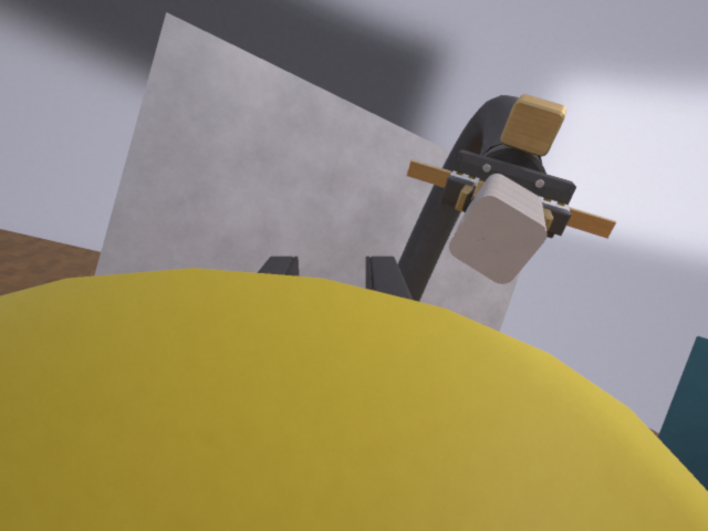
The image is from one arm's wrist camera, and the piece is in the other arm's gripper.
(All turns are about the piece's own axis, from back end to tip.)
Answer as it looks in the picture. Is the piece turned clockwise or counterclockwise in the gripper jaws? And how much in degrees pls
Clockwise, 14 degrees
